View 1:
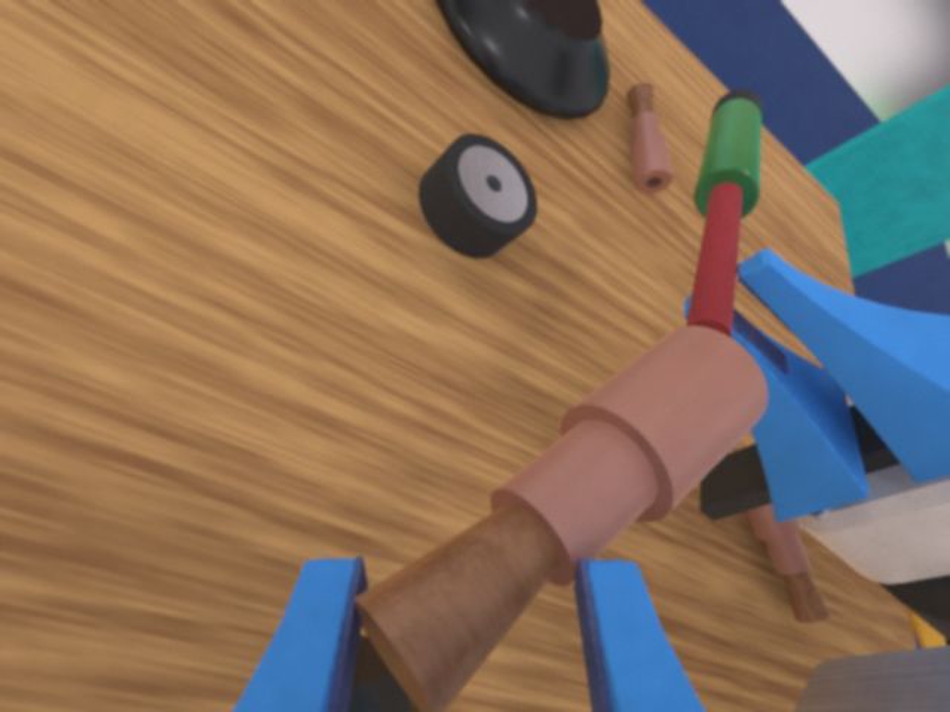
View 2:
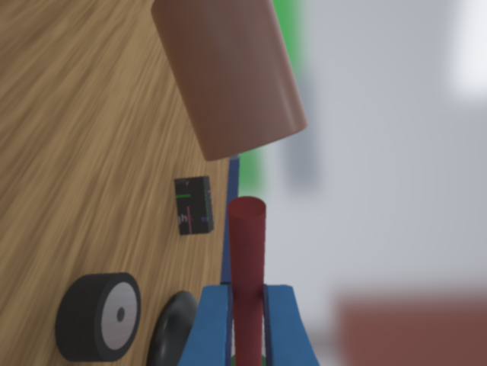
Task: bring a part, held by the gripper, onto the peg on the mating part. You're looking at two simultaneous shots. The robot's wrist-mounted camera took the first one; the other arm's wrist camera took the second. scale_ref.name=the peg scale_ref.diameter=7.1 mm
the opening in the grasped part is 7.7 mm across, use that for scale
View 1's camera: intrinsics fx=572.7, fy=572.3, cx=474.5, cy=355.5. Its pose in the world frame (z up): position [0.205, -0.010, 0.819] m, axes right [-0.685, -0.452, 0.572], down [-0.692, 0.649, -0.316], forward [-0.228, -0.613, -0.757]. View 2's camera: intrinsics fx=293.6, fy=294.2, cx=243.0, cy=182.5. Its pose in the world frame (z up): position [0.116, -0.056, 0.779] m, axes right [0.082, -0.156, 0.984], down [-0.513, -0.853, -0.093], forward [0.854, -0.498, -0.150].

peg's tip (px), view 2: (246, 206)
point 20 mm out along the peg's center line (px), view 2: (245, 95)
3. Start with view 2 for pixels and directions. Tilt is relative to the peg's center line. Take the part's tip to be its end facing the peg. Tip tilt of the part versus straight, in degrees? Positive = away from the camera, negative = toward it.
-20°
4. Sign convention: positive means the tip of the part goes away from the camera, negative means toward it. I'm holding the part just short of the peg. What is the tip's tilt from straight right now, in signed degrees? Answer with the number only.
-20
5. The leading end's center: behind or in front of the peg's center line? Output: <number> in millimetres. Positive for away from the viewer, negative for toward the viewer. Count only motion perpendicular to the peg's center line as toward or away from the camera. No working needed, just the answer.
0.4
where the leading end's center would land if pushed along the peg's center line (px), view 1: (714, 331)
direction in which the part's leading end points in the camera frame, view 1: [0.74, -0.46, 0.48]
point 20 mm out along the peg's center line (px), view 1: (696, 420)
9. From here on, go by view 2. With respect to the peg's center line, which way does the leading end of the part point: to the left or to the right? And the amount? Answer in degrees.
right, 19 deg
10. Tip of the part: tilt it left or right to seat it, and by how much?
Left by 19°
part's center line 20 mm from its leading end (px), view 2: (214, 16)
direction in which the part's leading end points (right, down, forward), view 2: [0.32, 0.93, 0.18]
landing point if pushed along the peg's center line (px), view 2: (255, 205)
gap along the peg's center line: 12.2 mm
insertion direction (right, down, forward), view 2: [0.01, 0.86, 0.51]
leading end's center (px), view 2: (256, 143)
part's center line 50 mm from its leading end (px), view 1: (447, 610)
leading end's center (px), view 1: (708, 378)
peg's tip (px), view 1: (707, 337)
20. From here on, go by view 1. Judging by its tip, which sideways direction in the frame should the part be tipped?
Left
